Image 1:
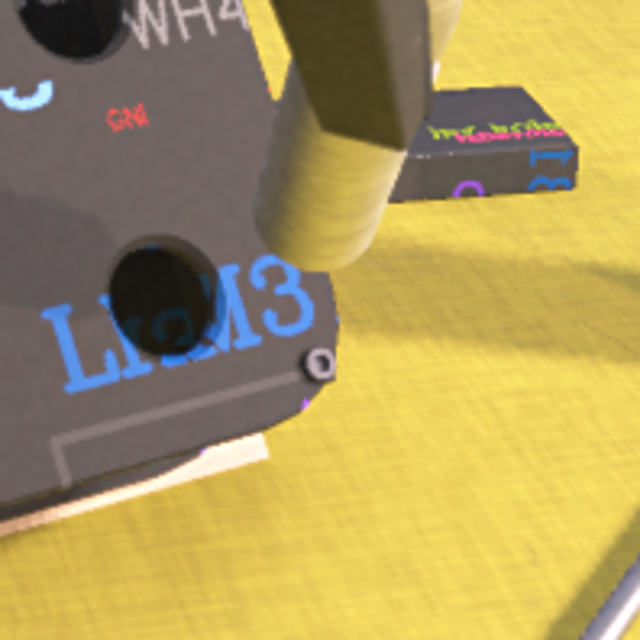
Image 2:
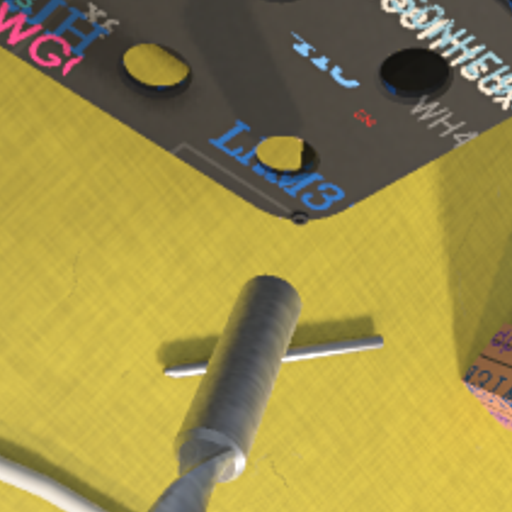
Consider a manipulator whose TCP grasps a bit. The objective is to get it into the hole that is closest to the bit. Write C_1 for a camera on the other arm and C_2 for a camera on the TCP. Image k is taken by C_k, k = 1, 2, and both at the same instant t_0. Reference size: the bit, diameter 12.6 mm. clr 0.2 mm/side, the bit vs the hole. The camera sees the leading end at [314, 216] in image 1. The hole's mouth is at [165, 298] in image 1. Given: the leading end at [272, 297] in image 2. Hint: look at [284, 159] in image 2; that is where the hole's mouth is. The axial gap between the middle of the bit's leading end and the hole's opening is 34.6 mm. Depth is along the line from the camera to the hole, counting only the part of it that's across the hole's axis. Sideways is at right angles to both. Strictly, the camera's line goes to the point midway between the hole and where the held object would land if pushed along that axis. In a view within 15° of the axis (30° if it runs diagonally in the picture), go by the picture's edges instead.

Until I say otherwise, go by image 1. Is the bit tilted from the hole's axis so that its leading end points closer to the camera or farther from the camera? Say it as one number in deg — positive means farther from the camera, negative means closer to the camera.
19
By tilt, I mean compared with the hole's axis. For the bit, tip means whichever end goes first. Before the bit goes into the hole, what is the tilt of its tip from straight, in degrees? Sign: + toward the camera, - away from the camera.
-19°
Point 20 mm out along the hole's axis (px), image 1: [248, 253]
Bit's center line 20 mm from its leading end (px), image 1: [335, 150]
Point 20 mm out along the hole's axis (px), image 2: [277, 236]
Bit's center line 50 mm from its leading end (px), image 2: [201, 474]
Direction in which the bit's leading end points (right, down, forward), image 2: [0.28, -0.64, 0.71]
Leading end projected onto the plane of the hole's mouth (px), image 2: [285, 159]
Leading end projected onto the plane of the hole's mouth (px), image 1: [166, 297]
